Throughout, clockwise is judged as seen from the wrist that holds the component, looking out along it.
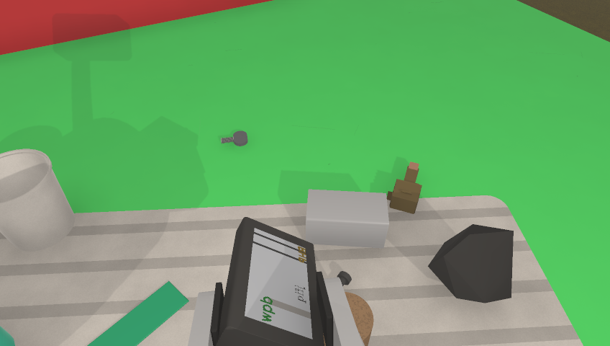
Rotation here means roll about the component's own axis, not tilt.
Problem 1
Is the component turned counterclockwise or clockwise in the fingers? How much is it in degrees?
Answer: clockwise, 30 degrees
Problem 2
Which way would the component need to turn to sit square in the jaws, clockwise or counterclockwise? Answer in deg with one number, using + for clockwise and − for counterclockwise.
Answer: -30
